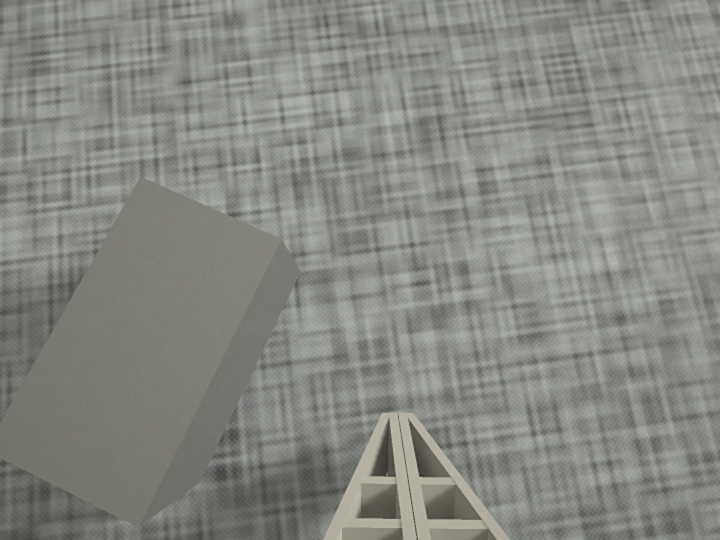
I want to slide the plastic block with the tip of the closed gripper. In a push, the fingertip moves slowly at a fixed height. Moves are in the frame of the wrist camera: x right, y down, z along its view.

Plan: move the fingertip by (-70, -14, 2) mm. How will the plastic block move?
It slides, and turns clockwise by about 50° (seen from above).
